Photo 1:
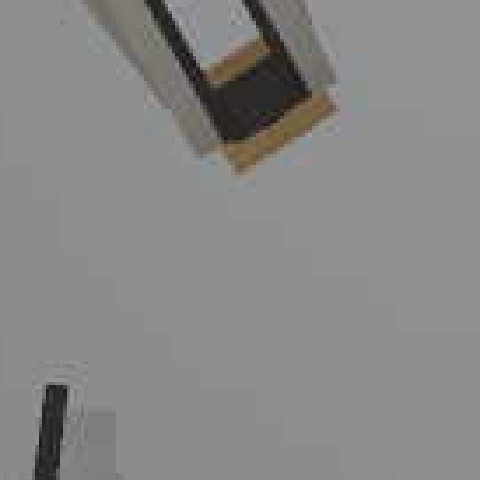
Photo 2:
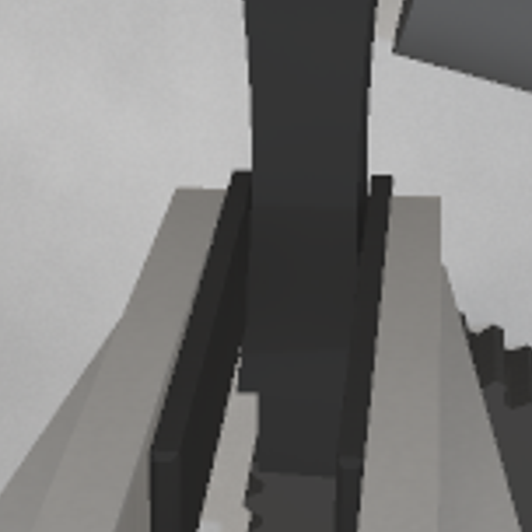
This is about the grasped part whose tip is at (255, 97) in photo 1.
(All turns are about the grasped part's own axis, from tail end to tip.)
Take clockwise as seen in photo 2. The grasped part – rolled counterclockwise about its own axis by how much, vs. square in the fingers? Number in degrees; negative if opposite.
-4
